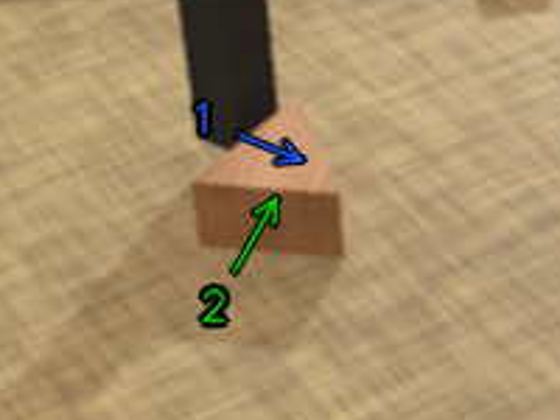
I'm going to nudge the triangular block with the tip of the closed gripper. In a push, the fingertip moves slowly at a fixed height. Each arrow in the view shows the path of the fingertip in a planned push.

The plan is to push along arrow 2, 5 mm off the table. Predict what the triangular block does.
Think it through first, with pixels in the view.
The push goes from (234, 271) to (275, 199).
In the view, it goes mostly up.
The center of mass is at (280, 188). Projected to the push's height, it's at (282, 208).
The push's line passes left of the center of mass.
Pushing up, left of the center of mass, turns it clockwise.
Answer: It slides, and turns clockwise by about 25° (seen from above).
